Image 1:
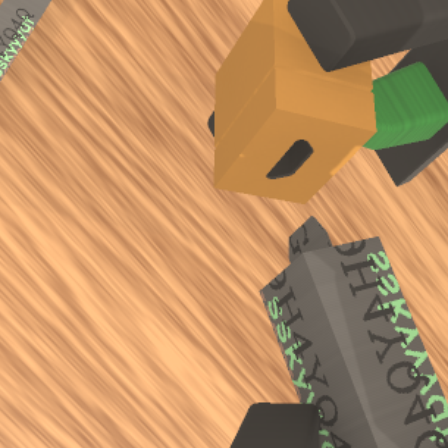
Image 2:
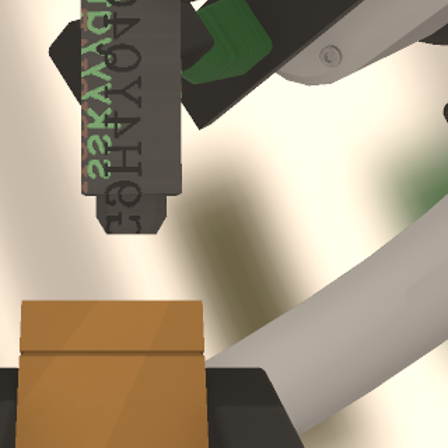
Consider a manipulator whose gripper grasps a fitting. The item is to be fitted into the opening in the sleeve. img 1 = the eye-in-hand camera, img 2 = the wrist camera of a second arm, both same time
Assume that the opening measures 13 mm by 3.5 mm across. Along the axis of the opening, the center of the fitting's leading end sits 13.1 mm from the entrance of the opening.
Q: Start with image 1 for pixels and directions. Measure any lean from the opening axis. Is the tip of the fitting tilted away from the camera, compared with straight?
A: No

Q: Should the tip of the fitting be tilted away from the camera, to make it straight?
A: Yes

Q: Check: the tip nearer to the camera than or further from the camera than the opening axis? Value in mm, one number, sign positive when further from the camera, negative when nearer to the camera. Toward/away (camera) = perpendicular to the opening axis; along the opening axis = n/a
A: -2.8

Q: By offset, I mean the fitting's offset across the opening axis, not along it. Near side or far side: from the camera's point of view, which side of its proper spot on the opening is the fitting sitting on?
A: Near side

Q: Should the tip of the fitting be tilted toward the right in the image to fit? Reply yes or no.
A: yes

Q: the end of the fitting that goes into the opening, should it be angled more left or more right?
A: right
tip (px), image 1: (303, 226)
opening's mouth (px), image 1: (291, 161)
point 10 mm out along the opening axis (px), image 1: (293, 216)
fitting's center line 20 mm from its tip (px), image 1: (350, 347)
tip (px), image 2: (131, 234)
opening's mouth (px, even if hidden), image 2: (112, 314)
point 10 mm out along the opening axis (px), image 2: (112, 253)
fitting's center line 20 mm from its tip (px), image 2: (130, 111)
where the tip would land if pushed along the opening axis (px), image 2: (132, 314)
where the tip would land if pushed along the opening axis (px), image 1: (300, 152)
